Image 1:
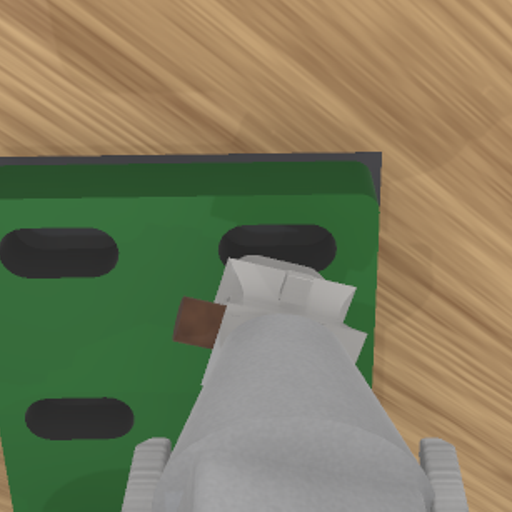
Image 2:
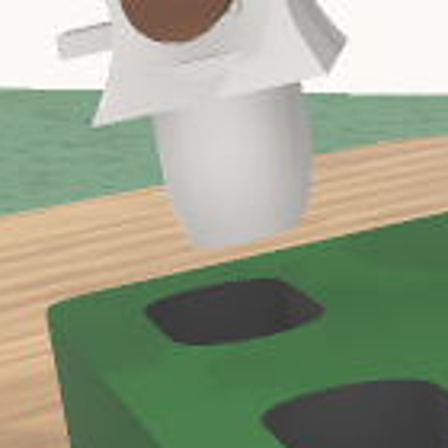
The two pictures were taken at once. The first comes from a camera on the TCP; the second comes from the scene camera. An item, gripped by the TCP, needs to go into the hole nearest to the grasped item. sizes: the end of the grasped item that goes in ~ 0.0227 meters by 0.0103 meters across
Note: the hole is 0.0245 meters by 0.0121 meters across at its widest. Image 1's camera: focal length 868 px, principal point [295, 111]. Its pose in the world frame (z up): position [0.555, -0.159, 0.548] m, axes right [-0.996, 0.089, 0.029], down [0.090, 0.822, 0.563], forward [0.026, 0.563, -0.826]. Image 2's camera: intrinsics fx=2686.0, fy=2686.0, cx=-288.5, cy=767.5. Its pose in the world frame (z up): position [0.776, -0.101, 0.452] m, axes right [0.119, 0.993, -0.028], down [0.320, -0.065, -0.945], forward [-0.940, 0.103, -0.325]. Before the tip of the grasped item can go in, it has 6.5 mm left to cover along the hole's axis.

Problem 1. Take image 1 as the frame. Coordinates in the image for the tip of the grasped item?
[276, 278]
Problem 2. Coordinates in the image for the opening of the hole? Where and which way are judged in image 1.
[277, 249]
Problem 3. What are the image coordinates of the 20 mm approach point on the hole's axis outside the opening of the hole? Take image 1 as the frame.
[278, 308]
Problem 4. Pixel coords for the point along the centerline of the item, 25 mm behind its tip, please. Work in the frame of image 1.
[283, 357]
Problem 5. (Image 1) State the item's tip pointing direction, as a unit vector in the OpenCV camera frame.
[-0.07, -0.37, 0.93]
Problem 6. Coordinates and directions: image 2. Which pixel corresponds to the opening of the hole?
[230, 310]
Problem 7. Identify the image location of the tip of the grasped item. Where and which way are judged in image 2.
[251, 223]
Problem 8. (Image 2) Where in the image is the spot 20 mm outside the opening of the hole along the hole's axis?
[190, 60]
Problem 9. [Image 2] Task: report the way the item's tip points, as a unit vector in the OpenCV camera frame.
[0.24, 0.93, 0.29]
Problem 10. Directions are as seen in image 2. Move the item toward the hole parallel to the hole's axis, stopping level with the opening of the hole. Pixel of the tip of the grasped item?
[263, 303]
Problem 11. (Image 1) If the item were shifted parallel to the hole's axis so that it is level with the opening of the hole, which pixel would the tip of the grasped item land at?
[276, 260]
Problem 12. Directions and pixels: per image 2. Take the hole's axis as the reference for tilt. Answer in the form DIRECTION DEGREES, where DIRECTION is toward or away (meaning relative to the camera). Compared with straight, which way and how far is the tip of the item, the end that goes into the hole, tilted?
toward 1.8
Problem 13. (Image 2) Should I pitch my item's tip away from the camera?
Yes.
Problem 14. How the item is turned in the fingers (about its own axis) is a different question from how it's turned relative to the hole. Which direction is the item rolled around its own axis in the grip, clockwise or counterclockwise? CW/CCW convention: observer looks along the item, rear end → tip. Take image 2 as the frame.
clockwise
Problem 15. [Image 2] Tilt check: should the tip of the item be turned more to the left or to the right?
left
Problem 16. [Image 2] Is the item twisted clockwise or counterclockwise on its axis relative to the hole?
clockwise
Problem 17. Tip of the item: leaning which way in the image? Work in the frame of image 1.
Left
